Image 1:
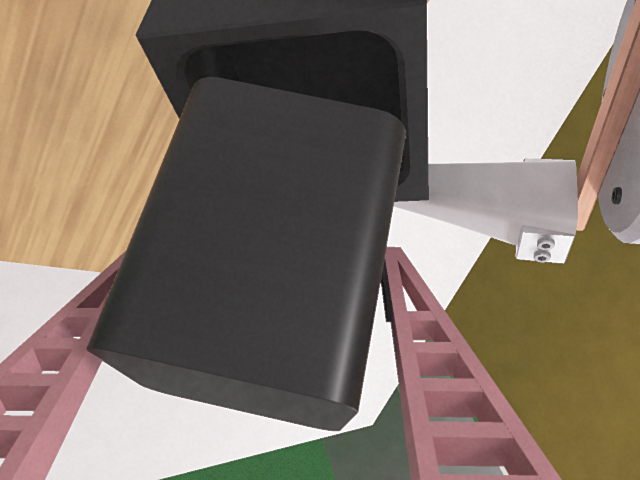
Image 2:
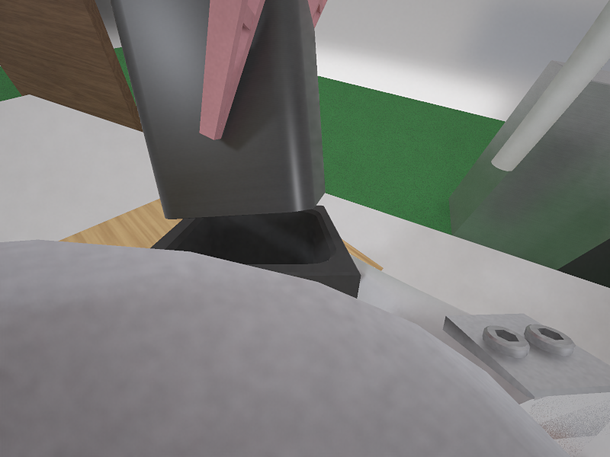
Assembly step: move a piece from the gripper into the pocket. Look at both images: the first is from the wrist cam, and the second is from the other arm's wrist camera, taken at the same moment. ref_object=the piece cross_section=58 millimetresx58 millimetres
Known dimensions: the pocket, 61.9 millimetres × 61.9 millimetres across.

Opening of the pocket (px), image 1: (301, 129)
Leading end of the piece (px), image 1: (297, 158)
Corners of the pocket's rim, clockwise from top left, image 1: (170, 55), (395, 30), (405, 187), (237, 196)
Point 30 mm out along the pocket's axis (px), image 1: (290, 203)
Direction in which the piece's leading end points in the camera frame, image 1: [0.21, -0.88, 0.42]
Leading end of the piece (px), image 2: (258, 202)
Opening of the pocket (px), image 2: (259, 227)
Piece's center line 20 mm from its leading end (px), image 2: (251, 157)
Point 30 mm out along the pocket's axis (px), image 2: (257, 162)
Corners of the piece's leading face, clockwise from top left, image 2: (153, 220), (229, 197), (326, 190), (312, 211)
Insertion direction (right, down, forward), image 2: [-0.05, 0.92, 0.39]
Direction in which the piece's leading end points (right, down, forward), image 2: [0.09, 0.96, 0.26]
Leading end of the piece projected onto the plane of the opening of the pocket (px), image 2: (259, 227)
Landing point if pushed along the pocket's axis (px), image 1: (301, 129)
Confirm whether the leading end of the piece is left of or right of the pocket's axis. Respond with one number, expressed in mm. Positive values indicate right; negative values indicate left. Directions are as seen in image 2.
0
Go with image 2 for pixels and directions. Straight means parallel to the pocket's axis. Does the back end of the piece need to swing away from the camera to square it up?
No
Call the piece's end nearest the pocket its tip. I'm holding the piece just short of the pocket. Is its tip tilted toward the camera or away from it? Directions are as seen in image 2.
Toward the camera.
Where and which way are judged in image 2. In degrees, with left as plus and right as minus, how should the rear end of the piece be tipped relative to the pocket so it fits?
-6°
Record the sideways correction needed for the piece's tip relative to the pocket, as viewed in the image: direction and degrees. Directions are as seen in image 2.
Left, 6°
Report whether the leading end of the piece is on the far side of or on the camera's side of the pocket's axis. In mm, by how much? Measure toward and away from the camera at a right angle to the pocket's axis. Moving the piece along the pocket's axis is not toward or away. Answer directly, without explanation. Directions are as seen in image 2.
0 mm
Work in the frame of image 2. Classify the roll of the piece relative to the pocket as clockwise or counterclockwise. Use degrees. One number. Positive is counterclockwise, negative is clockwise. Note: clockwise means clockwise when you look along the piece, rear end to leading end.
-14
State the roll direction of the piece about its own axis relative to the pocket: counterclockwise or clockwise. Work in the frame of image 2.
Clockwise
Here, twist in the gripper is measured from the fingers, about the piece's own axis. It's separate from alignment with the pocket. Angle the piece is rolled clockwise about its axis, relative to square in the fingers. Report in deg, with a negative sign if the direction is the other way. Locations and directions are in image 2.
+4
